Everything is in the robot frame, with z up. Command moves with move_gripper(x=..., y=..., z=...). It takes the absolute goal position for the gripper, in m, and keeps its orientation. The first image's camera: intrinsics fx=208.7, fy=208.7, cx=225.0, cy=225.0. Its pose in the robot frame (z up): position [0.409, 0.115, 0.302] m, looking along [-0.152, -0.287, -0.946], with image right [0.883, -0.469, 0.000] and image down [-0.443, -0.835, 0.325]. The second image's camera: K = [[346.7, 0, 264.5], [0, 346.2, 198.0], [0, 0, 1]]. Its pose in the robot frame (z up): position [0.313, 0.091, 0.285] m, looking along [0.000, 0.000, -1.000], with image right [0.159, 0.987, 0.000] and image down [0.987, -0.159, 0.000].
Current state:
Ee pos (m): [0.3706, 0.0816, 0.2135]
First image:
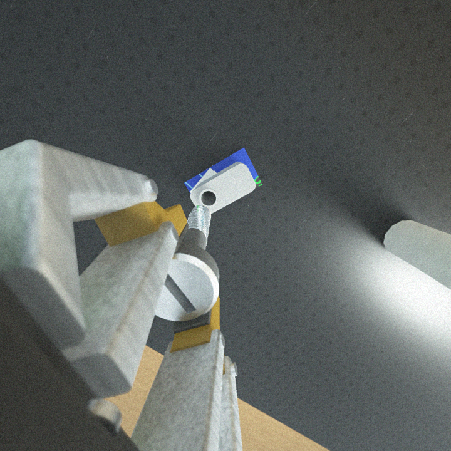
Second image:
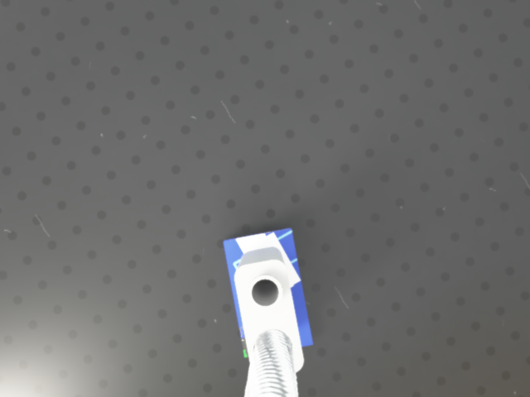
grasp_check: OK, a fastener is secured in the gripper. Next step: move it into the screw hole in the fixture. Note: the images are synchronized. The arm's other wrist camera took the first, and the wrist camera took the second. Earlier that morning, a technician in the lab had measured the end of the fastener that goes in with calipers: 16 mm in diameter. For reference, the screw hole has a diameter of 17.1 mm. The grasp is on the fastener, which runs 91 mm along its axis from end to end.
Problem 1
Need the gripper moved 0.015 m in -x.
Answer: move_gripper(x=0.3556, y=0.0816, z=0.2135)

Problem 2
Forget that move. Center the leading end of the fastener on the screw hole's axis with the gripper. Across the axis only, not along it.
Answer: move_gripper(x=0.3689, y=0.0787, z=0.2135)
